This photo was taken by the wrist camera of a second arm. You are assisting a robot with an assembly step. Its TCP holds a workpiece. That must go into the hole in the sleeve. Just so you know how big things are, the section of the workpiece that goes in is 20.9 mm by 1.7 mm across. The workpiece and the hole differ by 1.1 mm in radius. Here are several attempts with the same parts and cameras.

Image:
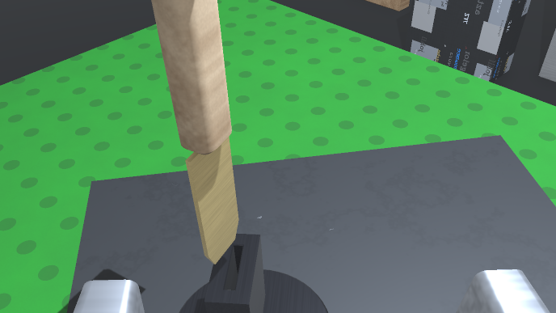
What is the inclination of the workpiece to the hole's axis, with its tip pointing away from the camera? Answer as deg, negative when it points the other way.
1
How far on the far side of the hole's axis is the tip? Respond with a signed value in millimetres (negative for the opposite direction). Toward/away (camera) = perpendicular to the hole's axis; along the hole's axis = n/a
-1.5
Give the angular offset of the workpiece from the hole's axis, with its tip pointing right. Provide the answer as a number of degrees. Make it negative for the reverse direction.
0
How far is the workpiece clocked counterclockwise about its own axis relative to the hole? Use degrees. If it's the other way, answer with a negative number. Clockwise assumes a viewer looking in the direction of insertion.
-23

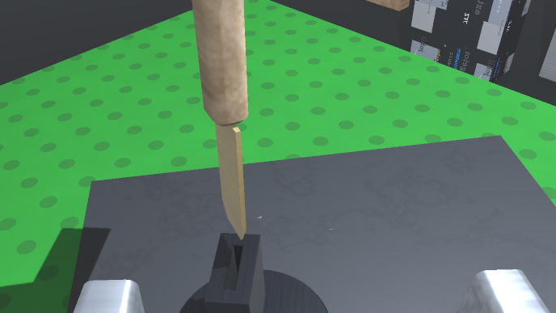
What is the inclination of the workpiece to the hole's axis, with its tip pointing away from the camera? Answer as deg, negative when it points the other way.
-2
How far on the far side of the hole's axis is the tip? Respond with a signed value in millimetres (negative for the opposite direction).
11.1
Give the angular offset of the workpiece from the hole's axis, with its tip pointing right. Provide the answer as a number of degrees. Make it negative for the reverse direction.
-2
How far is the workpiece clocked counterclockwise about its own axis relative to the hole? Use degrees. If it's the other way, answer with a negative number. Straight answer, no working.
31

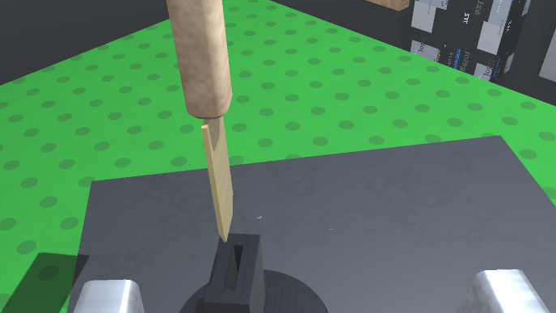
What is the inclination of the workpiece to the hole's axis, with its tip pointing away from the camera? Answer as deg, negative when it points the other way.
0
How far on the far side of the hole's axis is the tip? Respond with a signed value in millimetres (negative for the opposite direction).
0.9
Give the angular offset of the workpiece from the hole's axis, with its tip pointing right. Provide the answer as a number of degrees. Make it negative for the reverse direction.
0
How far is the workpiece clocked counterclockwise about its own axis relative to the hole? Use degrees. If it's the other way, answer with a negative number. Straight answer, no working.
0

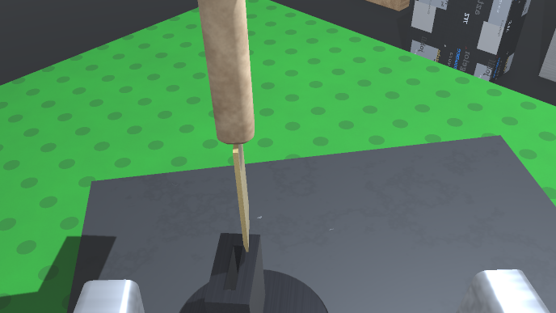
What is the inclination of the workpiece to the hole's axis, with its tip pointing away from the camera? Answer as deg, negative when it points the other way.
0
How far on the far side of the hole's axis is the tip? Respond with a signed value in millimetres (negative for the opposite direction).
9.2
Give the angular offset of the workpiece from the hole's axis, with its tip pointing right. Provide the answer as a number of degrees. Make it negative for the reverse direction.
0
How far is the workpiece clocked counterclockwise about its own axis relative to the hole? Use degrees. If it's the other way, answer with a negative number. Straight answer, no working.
7

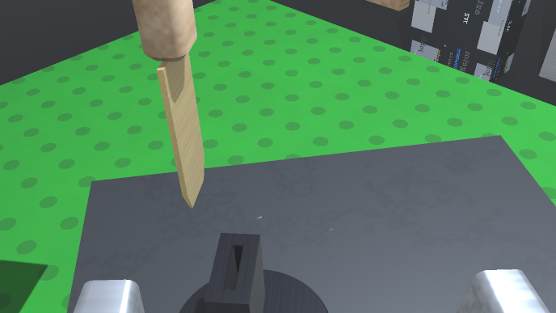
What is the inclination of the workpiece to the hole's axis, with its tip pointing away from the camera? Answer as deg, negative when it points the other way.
0
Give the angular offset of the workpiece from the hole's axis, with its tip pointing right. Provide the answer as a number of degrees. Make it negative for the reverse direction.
-1
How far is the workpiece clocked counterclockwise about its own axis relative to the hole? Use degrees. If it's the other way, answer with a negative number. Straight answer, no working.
-3

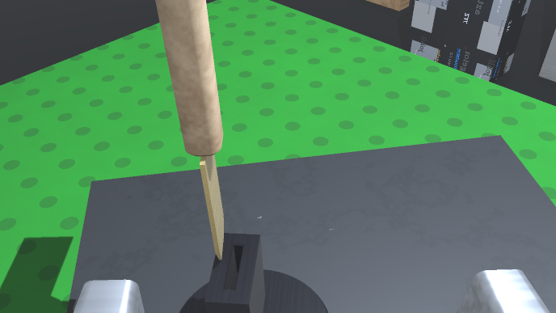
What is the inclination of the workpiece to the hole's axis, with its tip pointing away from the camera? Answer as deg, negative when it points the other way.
0
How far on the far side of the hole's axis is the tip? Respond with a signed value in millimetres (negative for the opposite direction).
10.9
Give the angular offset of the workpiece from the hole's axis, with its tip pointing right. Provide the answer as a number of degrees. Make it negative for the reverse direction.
0
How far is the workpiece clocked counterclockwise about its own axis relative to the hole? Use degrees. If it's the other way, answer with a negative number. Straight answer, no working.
6

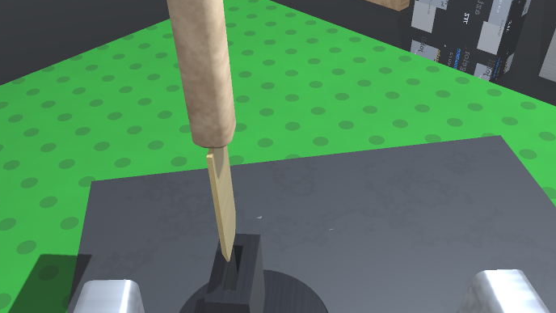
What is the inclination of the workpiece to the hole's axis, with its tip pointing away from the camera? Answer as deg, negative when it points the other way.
0
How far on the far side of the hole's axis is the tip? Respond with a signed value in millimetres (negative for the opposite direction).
0.0
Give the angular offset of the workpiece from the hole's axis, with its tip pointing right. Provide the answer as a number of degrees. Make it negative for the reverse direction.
0
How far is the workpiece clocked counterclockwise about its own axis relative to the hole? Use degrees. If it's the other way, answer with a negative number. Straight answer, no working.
0

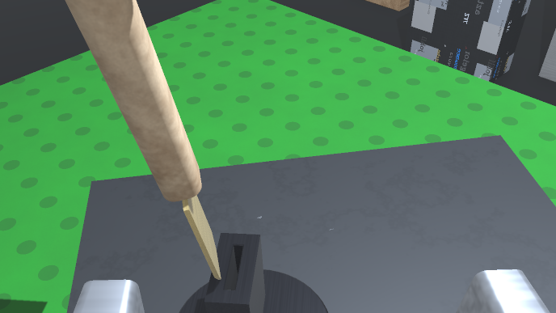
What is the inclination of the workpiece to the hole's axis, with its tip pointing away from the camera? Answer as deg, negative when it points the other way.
10
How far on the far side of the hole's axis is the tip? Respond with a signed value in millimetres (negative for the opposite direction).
1.2
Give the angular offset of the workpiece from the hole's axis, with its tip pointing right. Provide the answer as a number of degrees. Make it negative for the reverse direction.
7
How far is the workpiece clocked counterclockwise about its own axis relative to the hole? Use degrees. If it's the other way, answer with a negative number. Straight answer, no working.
16
